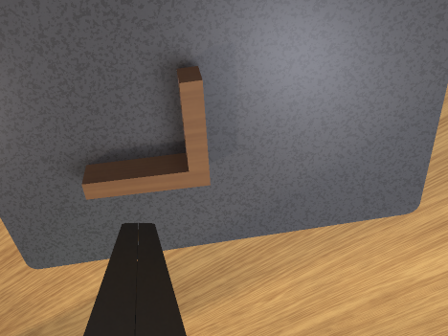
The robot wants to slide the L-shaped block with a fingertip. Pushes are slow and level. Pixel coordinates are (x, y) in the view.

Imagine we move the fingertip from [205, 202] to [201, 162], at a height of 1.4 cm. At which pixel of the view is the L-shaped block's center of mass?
[165, 152]

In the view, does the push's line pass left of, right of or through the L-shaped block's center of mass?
Right of it

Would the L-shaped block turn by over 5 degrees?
Yes.
